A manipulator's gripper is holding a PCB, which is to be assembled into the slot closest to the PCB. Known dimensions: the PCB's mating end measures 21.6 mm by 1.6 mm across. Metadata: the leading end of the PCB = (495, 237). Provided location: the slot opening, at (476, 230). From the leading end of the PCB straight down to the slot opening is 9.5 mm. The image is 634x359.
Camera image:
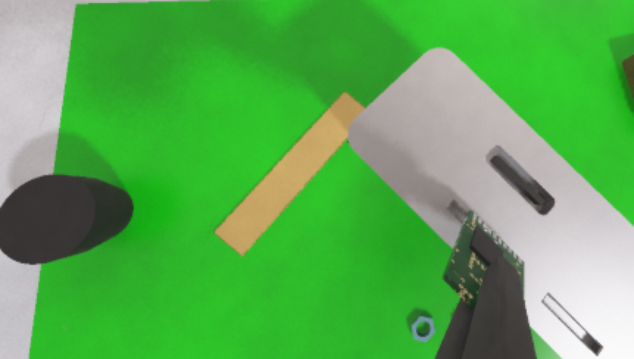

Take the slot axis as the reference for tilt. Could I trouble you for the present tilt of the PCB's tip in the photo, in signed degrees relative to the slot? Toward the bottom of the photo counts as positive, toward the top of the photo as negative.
-13°

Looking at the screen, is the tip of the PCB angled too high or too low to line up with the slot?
Too high

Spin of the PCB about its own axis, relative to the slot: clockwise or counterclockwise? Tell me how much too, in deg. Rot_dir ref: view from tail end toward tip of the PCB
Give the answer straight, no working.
0 degrees

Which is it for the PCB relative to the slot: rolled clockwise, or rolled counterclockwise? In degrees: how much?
0 degrees

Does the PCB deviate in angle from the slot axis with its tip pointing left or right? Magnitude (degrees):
11 degrees right
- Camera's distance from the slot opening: 15.5 cm
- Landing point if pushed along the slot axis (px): (490, 233)
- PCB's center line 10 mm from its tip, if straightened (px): (500, 241)
